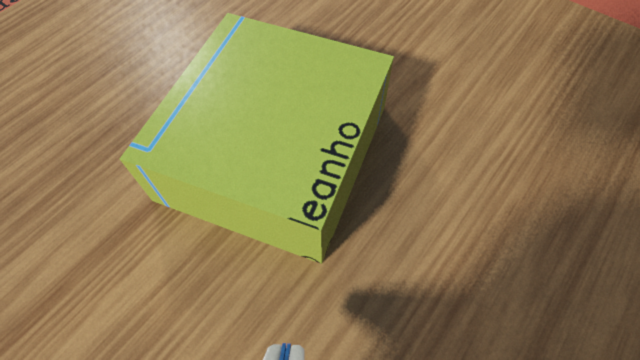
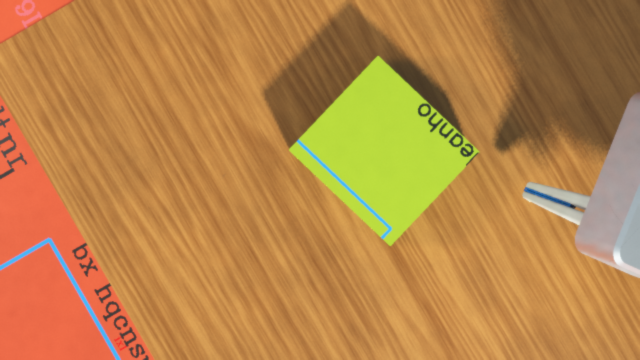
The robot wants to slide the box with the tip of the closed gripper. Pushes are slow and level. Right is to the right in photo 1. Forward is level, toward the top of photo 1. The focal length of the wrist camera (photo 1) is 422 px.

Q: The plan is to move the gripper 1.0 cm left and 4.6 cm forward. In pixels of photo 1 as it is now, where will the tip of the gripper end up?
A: (258, 184)

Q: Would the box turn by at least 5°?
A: No

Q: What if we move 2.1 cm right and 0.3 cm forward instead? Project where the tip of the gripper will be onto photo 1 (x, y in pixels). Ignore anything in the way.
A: (371, 338)
